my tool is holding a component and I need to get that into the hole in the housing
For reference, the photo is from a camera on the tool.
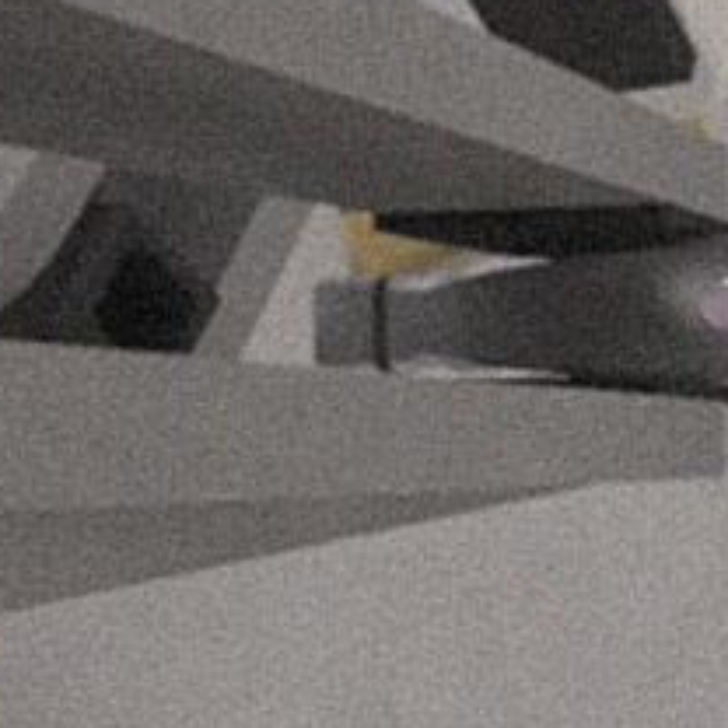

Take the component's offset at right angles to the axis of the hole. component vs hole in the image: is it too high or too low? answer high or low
low

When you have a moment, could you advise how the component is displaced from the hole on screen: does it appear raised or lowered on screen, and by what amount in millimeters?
Lowered, 2 mm

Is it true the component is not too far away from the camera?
No

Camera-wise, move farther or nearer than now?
Nearer

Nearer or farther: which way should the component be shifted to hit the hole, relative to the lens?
Nearer
